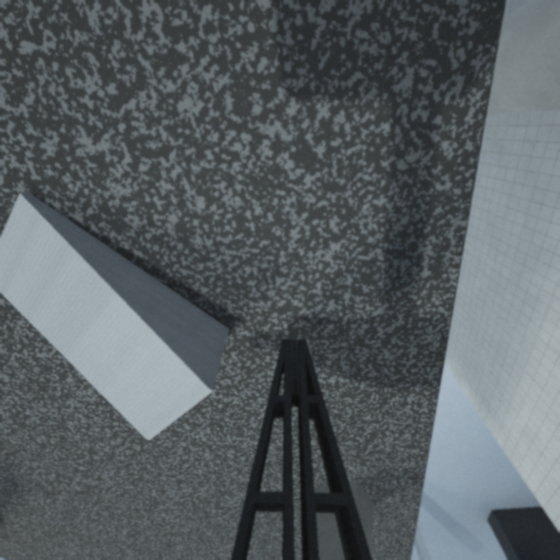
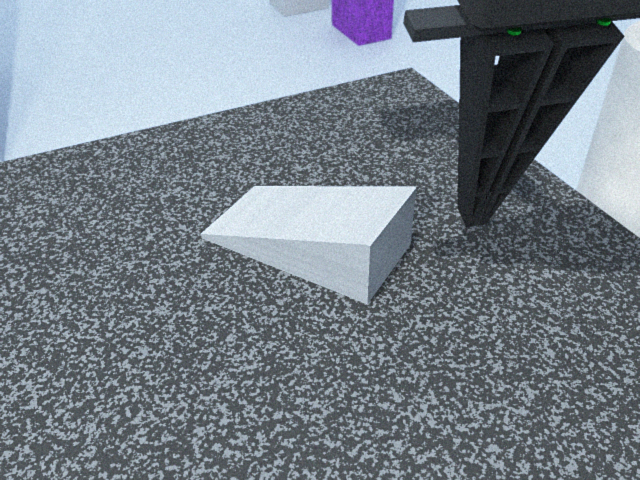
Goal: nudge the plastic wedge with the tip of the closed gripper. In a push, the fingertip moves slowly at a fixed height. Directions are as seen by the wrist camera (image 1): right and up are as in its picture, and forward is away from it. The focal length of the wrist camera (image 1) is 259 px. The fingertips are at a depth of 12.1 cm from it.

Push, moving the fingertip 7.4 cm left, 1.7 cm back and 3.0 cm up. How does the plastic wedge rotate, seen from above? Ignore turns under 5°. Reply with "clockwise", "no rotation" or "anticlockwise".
anticlockwise

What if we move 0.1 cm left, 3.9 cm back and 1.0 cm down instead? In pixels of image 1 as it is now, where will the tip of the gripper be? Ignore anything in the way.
(297, 409)
